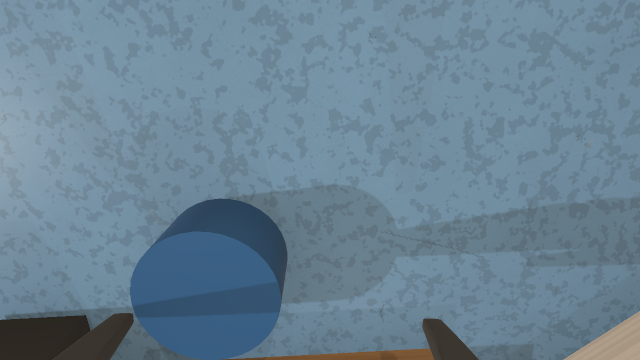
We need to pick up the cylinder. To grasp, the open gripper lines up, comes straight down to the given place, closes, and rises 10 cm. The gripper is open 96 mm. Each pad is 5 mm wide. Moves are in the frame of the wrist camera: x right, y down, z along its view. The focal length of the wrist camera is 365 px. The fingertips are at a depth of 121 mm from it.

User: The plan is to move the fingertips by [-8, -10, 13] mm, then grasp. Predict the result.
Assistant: It's held firmly, and lifts cleanly.

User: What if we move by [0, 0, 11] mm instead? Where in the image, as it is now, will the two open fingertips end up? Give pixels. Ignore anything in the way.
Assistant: [148, 306] and [414, 311]

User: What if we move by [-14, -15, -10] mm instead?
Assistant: [70, 280] and [385, 286]
